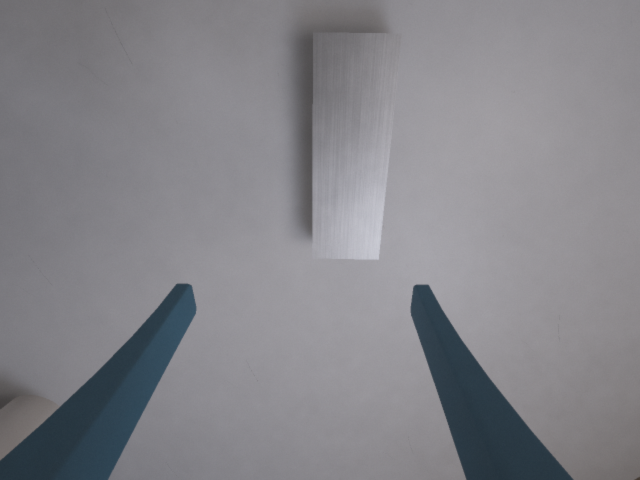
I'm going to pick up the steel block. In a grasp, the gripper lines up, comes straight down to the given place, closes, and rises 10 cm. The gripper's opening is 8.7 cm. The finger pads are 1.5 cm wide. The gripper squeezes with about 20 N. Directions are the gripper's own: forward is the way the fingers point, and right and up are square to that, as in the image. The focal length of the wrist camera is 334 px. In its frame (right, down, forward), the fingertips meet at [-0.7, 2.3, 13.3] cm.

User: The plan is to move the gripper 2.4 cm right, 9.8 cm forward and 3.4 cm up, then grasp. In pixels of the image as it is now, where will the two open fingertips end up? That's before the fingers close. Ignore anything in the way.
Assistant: [279, 157] and [420, 157]

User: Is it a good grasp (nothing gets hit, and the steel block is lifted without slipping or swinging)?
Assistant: Yes.

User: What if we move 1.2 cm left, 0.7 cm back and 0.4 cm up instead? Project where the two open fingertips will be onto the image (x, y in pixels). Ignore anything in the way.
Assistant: [154, 299] and [384, 300]

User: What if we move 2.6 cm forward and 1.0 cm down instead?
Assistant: [216, 282] and [397, 282]

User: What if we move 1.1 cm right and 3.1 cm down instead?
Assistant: [230, 354] and [428, 356]

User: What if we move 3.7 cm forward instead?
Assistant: [221, 253] and [394, 253]
